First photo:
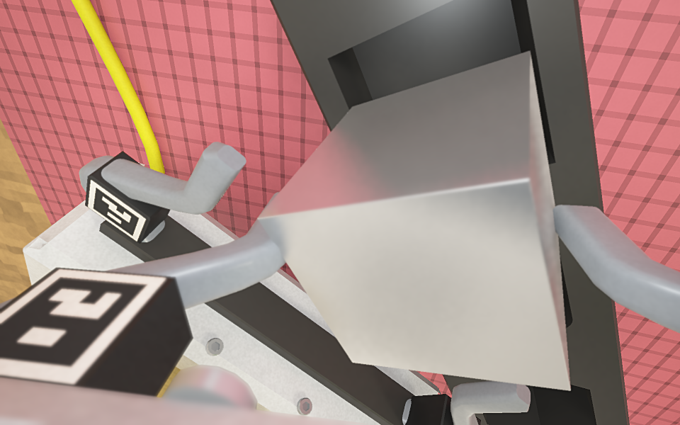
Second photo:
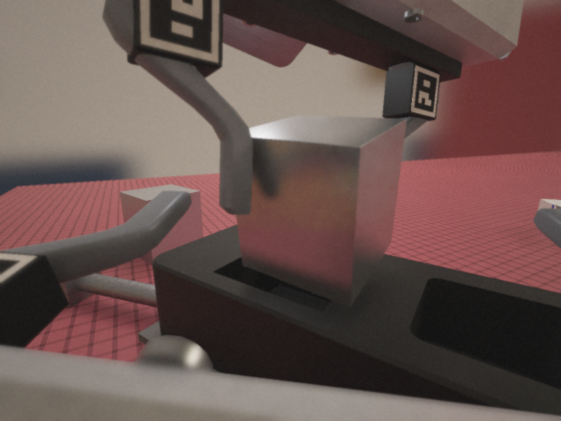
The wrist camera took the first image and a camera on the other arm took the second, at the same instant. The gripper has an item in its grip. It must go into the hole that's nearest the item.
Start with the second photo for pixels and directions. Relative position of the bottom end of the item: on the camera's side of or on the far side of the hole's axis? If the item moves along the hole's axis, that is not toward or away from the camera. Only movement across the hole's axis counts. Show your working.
The second photo: leading end at [319, 253], hole at [295, 264]
The first photo: leading end at [452, 159], hole at [441, 110]
Let g be the gap along the axis, d the offset away from the second photo's camera, and s the offset to the right in the second photo
s ≈ 8.5 mm
In the second photo it looks 4.0 mm out along the axis: 0.9 g + 0.43 d - 0.02 s = 4.0
In the first photo it looks 10.9 mm out along the axis: 0.3 g - 0.69 d + 0.66 s = 10.9
Solving: g = 6.9 mm, d = -4.7 mm
=> Camera's side
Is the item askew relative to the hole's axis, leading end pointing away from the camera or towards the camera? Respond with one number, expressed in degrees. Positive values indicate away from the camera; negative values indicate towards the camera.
+10
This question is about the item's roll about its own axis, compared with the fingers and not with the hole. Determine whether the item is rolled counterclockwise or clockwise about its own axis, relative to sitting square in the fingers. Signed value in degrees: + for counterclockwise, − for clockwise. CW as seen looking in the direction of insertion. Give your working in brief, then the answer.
Across its leading end, its midline runs from [275, 239] to [373, 270]
Square in the fingers, that would run from [289, 232] to [360, 282]
So it's rolled about 23° counterclockwise
=> +23
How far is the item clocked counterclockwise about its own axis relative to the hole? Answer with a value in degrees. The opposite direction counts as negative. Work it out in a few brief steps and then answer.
Across its leading end, its midline runs from [275, 239] to [373, 270]
Matched to the hole, that would run from [274, 240] to [374, 269]
So it's rolled about 1° clockwise
=> -1
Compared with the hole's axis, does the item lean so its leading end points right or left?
Right
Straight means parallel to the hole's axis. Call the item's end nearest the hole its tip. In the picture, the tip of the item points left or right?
right
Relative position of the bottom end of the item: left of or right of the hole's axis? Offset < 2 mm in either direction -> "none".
Right
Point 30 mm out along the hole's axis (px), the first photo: [439, 166]
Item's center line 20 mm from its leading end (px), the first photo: [437, 211]
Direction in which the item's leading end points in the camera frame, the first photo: [0.37, -0.61, 0.70]
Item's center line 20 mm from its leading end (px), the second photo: [320, 199]
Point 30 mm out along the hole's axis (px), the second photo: [296, 183]
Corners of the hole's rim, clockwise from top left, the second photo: [212, 271], [279, 236], [369, 258], [321, 311]
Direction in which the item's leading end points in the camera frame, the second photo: [0.05, 0.90, 0.43]
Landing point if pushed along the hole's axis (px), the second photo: [319, 271]
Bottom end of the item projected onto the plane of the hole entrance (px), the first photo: [452, 147]
